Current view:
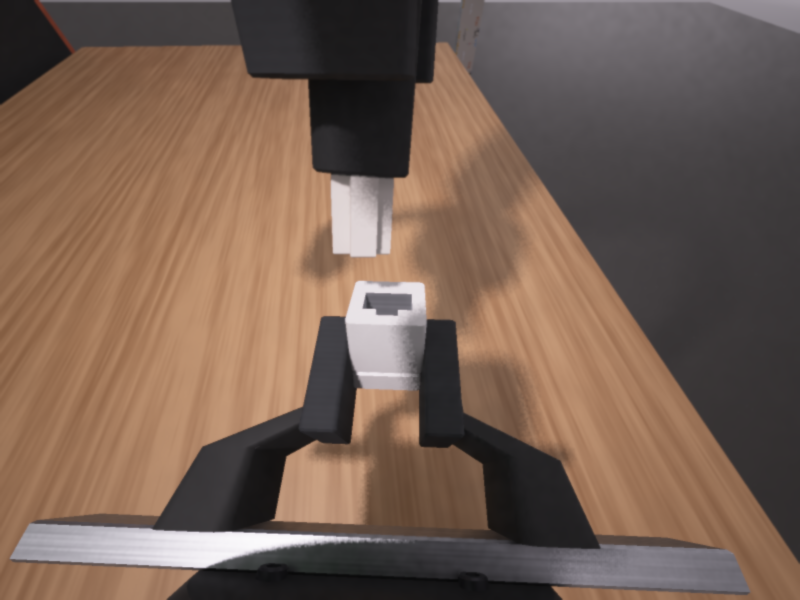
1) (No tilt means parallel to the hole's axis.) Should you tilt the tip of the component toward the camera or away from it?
away
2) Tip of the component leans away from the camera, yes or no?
No
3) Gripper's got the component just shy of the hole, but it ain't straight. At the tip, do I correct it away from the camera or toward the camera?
Away
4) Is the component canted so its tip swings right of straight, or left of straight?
Left
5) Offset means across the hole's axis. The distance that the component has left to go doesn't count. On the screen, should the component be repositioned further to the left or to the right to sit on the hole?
It should be repositioned further to the right.
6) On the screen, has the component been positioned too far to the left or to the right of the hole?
It has been positioned too far to the left.
